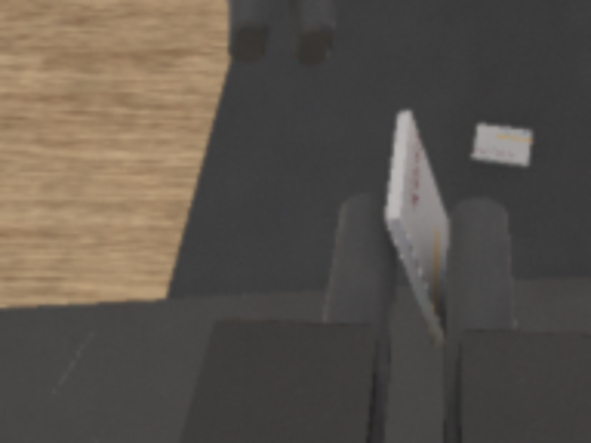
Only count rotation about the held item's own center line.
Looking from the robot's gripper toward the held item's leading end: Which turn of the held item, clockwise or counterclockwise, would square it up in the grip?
Clockwise
